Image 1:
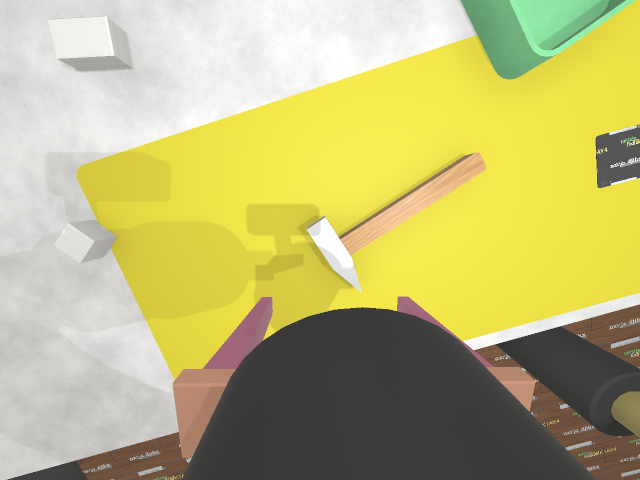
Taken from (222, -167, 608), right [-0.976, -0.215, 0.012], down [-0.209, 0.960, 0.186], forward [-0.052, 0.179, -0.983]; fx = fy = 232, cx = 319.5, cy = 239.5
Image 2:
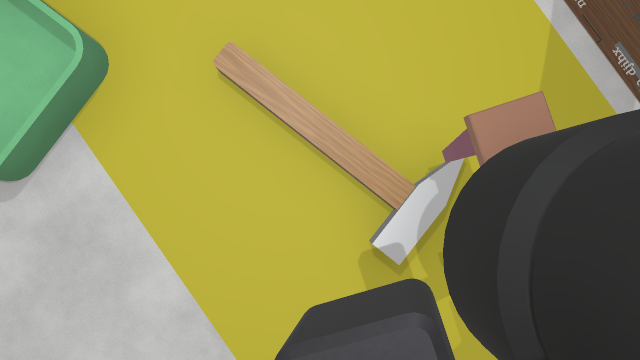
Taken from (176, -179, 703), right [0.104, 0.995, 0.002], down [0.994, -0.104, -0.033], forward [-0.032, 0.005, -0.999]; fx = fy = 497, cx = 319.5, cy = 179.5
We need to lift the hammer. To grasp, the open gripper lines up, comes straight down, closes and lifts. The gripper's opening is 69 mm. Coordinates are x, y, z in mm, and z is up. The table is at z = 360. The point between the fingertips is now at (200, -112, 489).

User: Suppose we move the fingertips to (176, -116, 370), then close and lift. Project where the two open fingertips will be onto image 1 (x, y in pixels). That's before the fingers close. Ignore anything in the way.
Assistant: (316, 253) and (381, 253)

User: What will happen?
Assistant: It's held firmly, and lifts cleanly.

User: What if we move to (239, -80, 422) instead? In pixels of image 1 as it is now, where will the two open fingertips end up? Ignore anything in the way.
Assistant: (234, 293) and (315, 293)

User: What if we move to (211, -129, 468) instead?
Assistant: (265, 259) and (375, 259)

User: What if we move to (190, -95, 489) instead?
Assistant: (285, 334) and (406, 334)

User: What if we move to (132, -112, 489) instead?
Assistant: (390, 327) and (510, 327)
